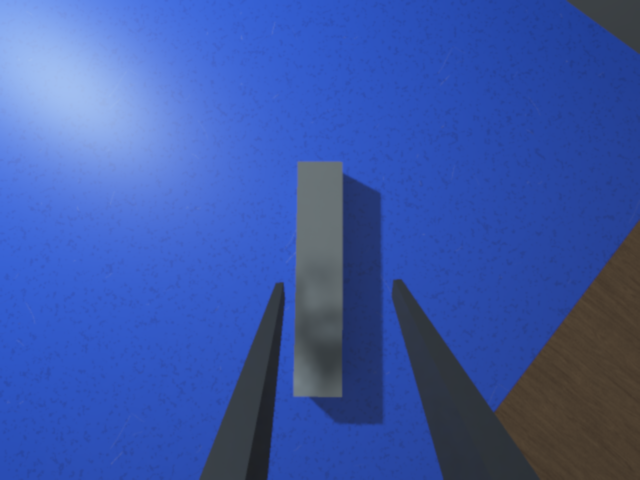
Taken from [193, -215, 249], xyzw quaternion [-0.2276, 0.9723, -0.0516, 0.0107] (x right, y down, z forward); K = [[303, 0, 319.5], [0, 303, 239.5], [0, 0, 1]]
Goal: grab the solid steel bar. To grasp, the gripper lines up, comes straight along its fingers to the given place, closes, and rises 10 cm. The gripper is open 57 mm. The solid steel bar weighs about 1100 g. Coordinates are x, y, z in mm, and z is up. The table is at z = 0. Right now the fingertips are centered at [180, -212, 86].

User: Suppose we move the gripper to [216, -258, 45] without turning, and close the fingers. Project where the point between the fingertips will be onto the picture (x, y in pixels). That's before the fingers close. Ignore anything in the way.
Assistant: [316, 200]

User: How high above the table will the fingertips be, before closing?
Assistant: 45 mm

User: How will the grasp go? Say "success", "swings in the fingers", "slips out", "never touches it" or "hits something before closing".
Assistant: never touches it

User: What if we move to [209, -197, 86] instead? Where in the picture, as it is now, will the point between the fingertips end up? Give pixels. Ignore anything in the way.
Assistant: [276, 290]

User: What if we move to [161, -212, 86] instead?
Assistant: [371, 305]

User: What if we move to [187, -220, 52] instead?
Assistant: [330, 270]

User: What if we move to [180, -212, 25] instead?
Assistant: [333, 284]
